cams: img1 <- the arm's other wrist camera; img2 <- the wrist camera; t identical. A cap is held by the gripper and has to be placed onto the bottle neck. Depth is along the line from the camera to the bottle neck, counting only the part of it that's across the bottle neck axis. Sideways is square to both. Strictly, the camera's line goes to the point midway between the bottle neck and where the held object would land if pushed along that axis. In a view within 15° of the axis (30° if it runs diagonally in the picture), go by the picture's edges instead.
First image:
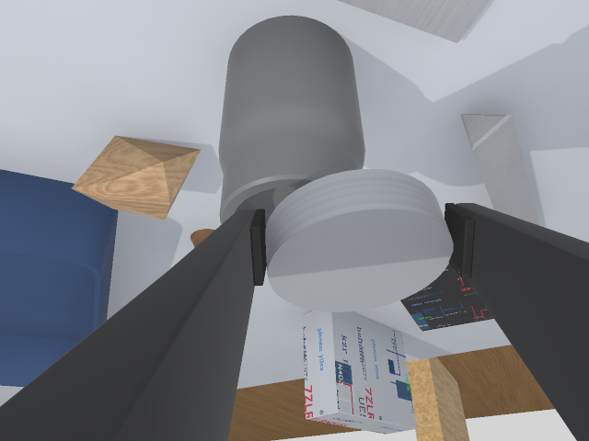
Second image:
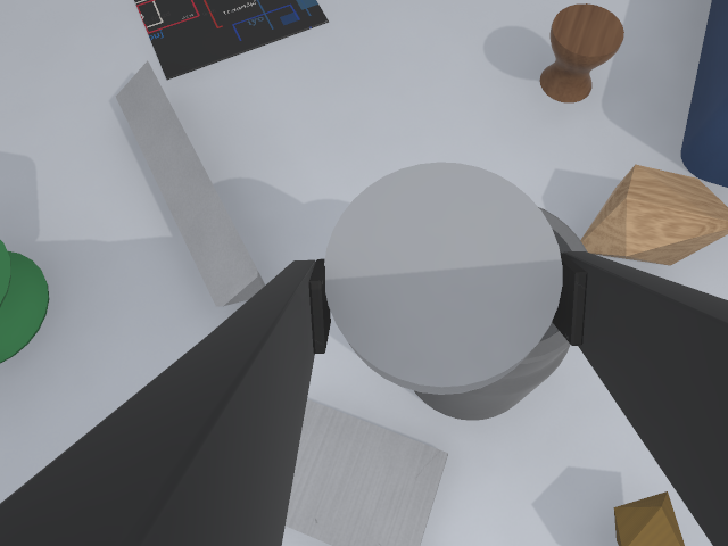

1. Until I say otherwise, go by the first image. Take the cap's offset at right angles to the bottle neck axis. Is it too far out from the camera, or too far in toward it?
Too far in toward the camera, 3.8 mm.
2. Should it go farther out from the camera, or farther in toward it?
Farther out from the camera, 3.8 mm.
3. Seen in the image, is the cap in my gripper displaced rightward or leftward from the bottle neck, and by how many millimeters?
Rightward, 17.2 mm
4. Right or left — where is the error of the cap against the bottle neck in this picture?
Right
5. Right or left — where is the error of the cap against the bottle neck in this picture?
Right
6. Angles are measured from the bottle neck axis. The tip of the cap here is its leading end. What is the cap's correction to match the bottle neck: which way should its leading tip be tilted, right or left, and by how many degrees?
Right, 4.9 degrees
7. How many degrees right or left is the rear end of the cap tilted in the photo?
4.9° right.
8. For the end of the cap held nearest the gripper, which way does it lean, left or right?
right
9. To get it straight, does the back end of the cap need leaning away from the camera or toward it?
Away from the camera
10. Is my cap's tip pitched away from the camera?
Yes.
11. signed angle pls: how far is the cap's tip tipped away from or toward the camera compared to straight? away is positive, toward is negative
+3.9°
